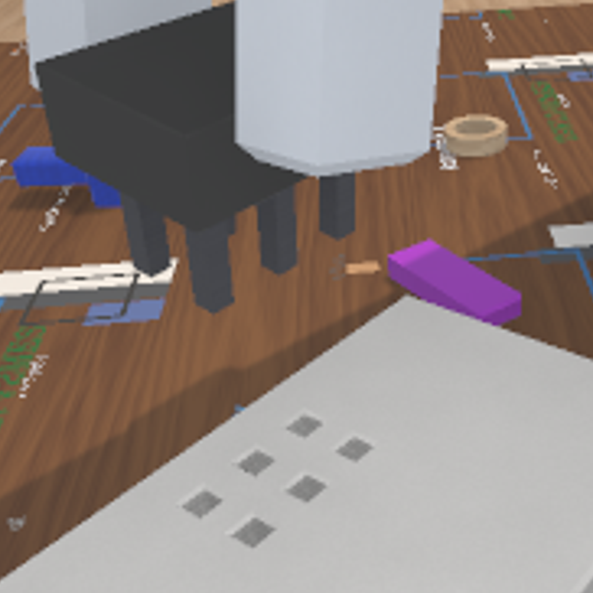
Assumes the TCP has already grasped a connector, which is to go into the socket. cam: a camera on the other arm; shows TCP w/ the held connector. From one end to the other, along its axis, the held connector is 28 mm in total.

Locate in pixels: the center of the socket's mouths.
(280, 472)
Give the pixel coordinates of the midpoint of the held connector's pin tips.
(248, 248)
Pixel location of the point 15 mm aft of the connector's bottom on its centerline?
(240, 152)
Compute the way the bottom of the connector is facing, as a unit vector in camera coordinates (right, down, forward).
[-0.10, 0.74, 0.67]
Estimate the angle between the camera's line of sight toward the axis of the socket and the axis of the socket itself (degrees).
50.0°
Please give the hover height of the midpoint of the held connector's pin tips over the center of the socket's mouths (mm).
41.5 mm
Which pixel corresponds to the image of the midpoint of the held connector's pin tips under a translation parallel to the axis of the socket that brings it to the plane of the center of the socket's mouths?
(294, 467)
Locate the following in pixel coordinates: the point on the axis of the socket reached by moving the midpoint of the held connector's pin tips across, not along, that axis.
(231, 253)
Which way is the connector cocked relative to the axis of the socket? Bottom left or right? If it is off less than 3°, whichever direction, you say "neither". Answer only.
Left
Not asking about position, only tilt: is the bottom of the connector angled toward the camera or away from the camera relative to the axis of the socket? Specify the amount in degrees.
Away, 7.1°
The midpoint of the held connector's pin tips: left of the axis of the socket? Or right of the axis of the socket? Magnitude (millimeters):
Right, 2.5 mm
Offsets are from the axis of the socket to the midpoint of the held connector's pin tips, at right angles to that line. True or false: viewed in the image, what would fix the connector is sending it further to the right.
False
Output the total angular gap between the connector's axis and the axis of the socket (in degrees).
9.1°
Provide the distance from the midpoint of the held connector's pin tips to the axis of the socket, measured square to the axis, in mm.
2.5 mm
